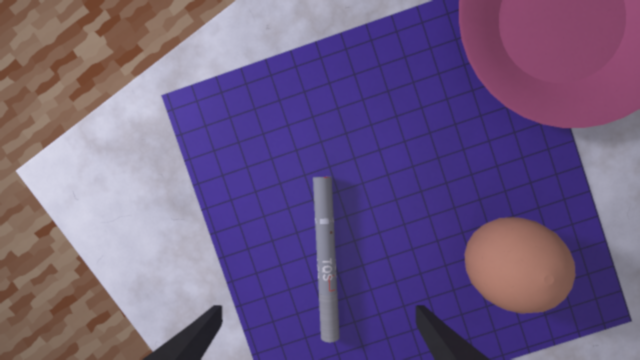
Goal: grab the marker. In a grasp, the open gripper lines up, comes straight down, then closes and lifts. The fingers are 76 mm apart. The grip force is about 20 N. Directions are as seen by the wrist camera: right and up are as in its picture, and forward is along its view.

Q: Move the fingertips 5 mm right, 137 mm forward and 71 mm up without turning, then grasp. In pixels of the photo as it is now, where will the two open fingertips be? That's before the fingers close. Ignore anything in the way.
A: [280, 158] and [371, 157]

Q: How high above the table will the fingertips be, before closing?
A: 14 mm

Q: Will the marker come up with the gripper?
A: No.

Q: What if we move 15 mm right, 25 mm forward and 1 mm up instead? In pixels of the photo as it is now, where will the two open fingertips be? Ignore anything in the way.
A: [270, 288] and [430, 288]

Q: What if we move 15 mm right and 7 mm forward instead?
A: [262, 306] and [445, 306]

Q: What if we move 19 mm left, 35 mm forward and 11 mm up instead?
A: [206, 261] and [355, 261]

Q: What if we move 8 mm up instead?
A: [222, 292] and [415, 292]

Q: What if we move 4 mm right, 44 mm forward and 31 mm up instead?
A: [256, 221] and [397, 221]
